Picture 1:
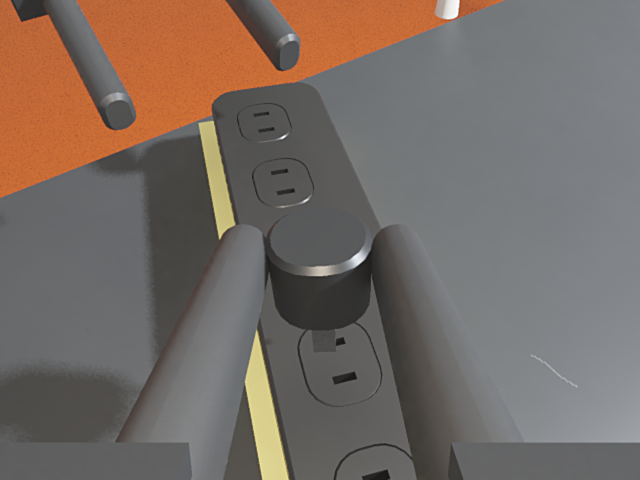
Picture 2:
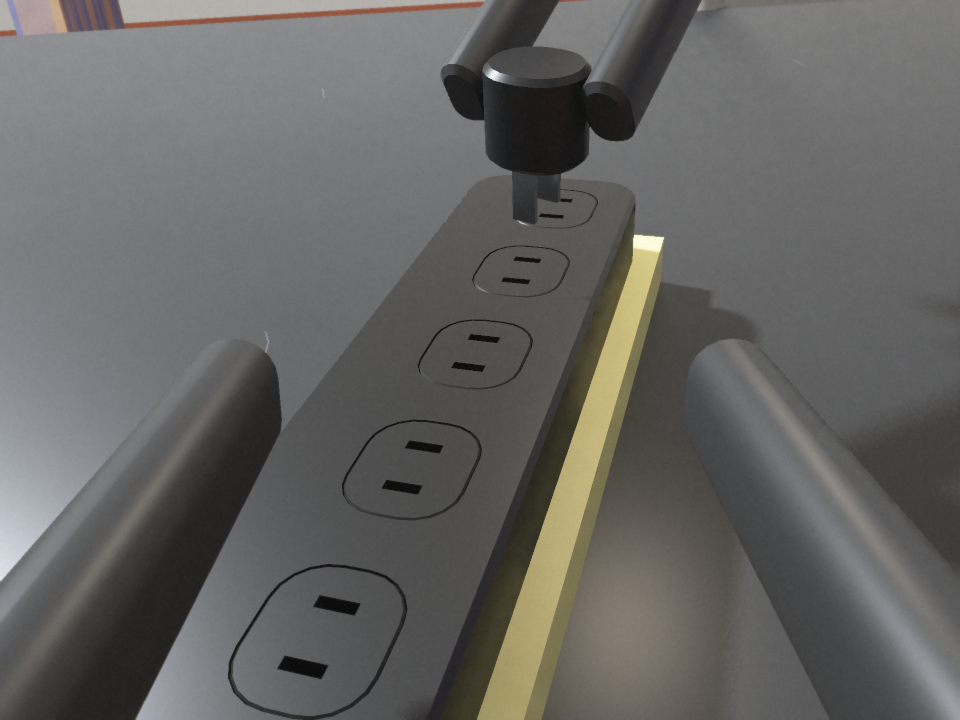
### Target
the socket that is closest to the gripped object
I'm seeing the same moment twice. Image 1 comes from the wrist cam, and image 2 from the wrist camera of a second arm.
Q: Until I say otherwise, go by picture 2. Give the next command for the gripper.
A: Tilt the gripped object's rear end 5.3° away from the camera, pivoting on its tip. Turn it 14.6° counterclockwise, as seen from its rear end. Move the gripped object 4.3 mm left and 1.7 mm away from the camera. Then slide it straight in.
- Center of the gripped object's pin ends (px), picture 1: x=324, y=331
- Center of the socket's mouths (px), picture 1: x=339, y=360
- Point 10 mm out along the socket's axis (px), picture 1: x=339, y=344
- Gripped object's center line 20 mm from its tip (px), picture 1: x=321, y=286
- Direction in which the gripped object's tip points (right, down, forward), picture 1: [0.05, 0.71, 0.70]
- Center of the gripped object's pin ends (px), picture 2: x=537, y=210
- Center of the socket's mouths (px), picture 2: x=521, y=270
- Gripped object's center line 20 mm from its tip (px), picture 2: x=536, y=138
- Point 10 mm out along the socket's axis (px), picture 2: x=521, y=236
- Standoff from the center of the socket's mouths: 18.0 mm
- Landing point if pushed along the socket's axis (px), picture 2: x=537, y=272
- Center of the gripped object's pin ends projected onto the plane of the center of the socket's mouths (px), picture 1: x=324, y=361
